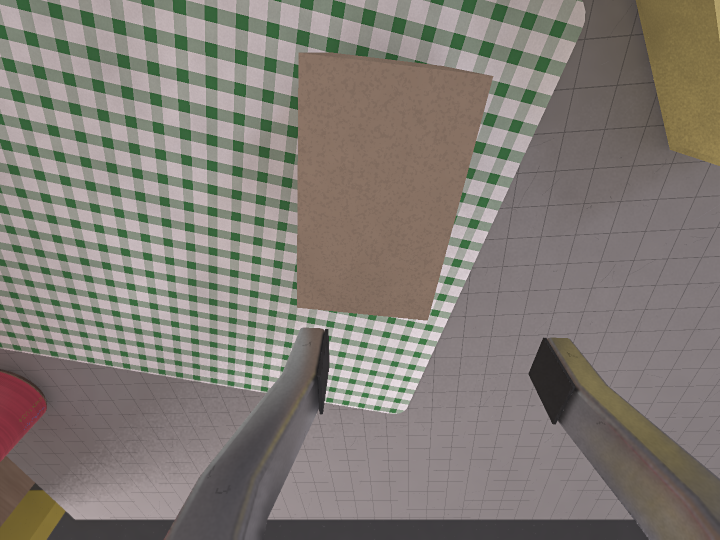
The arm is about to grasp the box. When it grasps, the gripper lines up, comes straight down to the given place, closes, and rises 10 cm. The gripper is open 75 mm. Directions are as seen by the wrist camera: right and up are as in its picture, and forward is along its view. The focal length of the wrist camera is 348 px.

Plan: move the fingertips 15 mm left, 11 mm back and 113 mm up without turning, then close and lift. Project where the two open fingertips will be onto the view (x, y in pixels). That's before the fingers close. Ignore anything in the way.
(280, 17) and (505, 24)

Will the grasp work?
No.
